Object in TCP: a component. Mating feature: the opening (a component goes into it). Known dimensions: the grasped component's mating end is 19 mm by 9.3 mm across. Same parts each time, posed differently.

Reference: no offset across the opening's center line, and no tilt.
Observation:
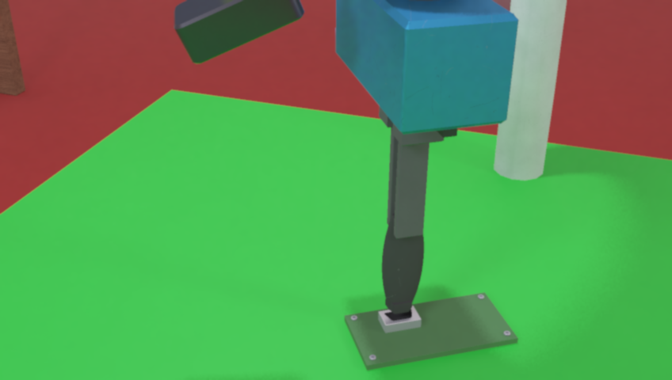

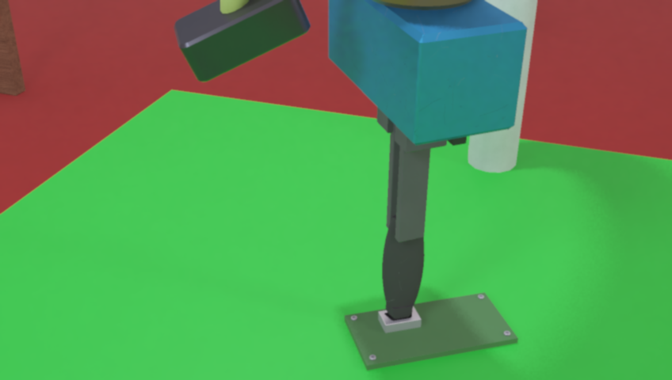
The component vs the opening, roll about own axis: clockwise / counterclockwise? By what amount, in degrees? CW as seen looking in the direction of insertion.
clockwise, 1°
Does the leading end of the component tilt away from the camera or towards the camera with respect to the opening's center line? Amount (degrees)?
towards, 3°
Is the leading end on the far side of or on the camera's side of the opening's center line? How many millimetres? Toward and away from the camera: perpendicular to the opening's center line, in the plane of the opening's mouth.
camera's side, 2 mm
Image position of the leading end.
(400, 314)
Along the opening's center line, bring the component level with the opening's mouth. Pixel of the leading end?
(400, 316)
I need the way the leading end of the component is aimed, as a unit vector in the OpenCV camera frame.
[-0.01, 0.90, 0.44]

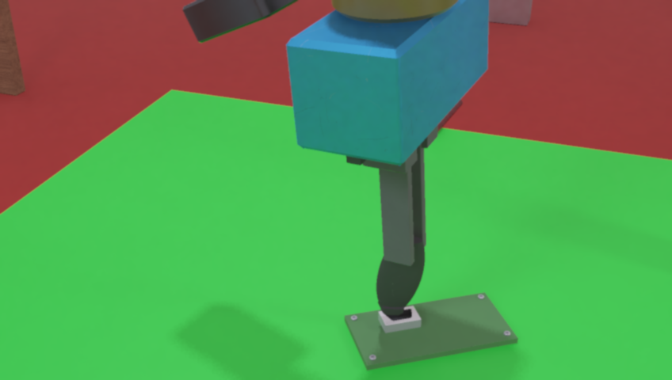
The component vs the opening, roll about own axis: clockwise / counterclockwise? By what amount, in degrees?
clockwise, 14°
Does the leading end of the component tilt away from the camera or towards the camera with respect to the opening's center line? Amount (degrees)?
away, 18°
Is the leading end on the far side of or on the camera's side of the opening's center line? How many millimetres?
camera's side, 4 mm
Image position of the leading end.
(391, 310)
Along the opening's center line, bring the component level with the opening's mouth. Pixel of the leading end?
(390, 317)
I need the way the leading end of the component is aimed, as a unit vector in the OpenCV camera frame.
[-0.09, 0.67, 0.74]

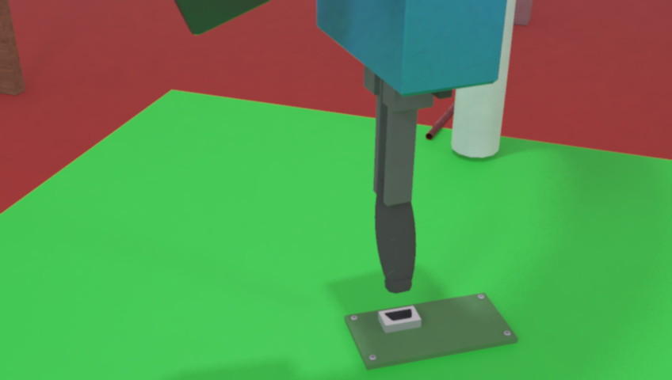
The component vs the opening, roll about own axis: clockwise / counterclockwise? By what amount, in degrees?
counterclockwise, 7°
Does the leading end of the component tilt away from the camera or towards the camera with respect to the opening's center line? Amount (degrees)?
towards, 19°
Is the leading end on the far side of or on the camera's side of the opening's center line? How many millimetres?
0 mm
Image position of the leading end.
(400, 290)
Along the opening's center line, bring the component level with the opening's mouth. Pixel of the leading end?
(399, 315)
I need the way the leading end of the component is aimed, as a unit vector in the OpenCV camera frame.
[0.10, 0.98, 0.16]
